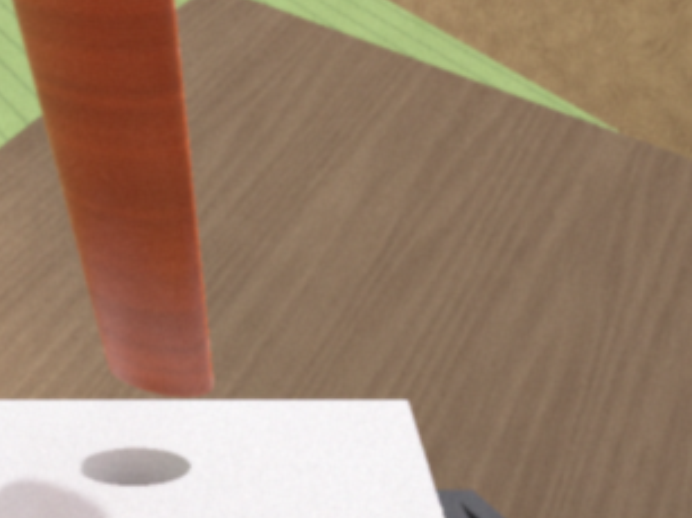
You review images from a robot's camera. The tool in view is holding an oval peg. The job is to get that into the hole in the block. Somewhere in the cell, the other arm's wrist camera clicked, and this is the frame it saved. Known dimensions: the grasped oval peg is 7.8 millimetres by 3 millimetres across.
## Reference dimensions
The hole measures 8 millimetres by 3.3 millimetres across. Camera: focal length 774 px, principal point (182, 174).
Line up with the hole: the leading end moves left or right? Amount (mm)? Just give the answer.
2.0 mm left
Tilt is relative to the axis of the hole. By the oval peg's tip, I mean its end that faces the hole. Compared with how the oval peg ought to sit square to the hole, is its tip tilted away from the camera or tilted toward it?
Away from the camera
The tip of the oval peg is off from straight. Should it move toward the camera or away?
toward
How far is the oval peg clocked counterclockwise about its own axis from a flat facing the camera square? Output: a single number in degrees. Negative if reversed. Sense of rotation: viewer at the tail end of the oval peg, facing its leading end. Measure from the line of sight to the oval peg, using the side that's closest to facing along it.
-29
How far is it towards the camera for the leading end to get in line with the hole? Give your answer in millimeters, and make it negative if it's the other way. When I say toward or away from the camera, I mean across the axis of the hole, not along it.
2.9
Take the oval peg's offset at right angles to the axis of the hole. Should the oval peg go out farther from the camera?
No
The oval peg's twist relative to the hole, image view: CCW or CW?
CW
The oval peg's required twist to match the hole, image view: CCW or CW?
CCW
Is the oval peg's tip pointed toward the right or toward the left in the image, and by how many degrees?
Toward the right, 5°
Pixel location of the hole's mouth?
(134, 466)
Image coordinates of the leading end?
(159, 373)
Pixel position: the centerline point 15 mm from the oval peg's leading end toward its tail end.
(132, 228)
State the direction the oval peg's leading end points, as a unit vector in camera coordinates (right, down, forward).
[0.08, 0.73, 0.68]
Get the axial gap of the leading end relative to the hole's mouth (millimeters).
6.1
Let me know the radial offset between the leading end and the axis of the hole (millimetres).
3.5
